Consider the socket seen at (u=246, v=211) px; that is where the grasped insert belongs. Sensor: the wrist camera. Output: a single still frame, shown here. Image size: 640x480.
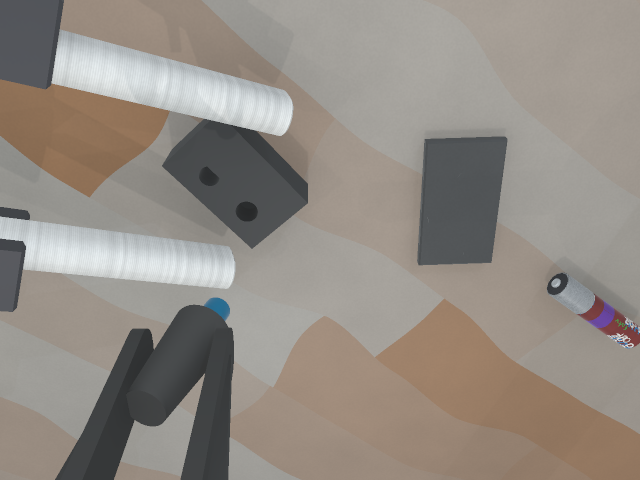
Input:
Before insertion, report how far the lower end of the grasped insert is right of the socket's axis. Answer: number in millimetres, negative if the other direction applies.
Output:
-2.0

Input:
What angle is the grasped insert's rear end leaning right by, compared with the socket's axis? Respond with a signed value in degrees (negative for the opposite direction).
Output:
-15

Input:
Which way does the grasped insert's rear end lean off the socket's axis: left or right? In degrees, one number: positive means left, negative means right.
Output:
15

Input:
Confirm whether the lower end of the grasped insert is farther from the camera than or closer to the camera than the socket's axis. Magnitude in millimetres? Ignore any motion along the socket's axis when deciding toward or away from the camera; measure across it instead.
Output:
farther, 6.8 mm
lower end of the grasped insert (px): [218, 307]
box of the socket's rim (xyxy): [235, 201, 257, 221]
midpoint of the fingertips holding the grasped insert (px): [186, 339]
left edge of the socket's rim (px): [235, 209]
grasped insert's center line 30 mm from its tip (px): [164, 382]
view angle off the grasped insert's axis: 42°
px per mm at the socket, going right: 3.0

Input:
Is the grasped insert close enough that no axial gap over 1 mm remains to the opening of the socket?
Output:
no
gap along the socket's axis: 46.6 mm
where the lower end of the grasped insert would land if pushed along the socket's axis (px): [237, 228]
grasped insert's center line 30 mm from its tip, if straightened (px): [200, 386]
